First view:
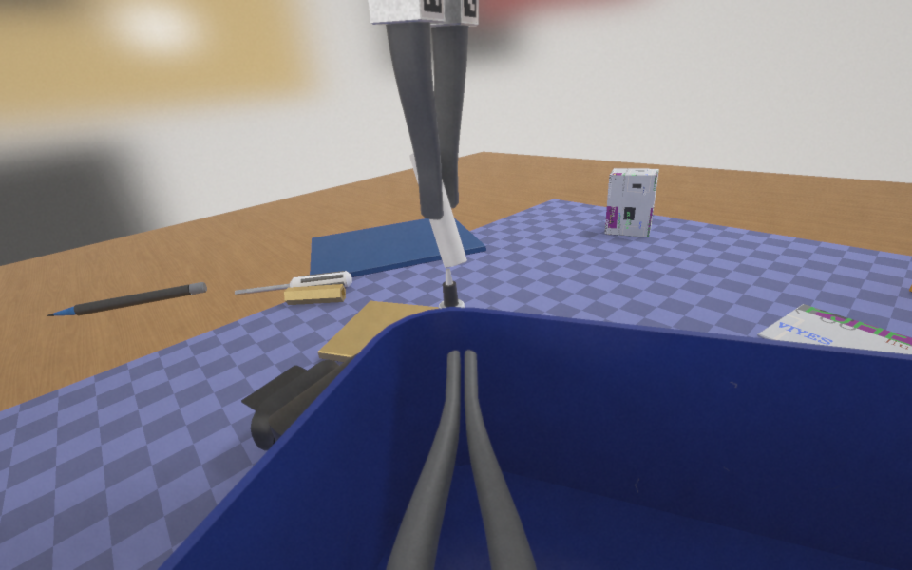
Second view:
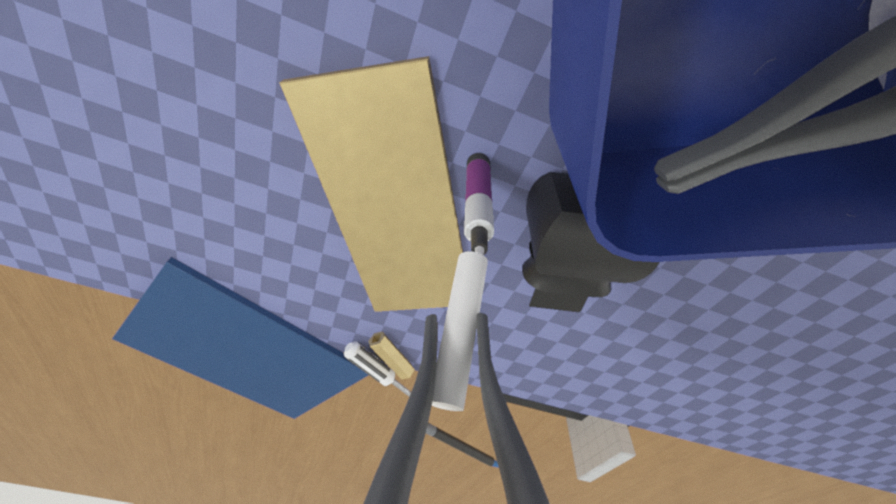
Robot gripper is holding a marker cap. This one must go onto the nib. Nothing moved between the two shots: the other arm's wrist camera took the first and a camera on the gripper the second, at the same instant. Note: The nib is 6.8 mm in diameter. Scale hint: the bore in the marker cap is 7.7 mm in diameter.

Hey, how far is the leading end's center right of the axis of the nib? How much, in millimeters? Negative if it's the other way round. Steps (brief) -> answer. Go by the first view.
Leading end at (455, 264), nib at (447, 269)
Gap along the axis ≈ 1.8 mm
Pushed straight on, it lands at (456, 268)
Its miss has a component of 8.6 px right
Scale that way ≈ 2.3 px/mm
Offset = 8.6 / 2.3 = 3.7 mm
Final answer: 3.7
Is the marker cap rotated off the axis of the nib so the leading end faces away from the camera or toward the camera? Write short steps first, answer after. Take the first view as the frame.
If it were straight, the marker cap would be seen about 67° from end-on
It's seen about 83° from end-on
Its tail end leans 83 - 67 = 16° away from the camera, so its leading end points toward the camera
Final answer: Toward
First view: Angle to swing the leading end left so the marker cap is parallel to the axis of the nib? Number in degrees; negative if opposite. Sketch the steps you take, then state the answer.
Leading end at (455, 264)
20 mm back along its center line: (441, 219)
If it were straight, that would be at (451, 219)
The difference has a component of 9.9 px left
At about 2.39 px/mm, that's 9.9 / 2.39 = 4.1 mm
Its tail end leans asin(4.1 / 20) = 12° that way, so its leading end points right
Final answer: 12
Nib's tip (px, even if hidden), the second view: (479, 262)
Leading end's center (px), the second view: (473, 259)
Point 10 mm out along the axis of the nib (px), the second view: (479, 282)
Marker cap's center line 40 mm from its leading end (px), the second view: (451, 375)
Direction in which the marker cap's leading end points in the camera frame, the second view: [0.19, -0.84, 0.50]
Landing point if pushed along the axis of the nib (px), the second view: (473, 255)
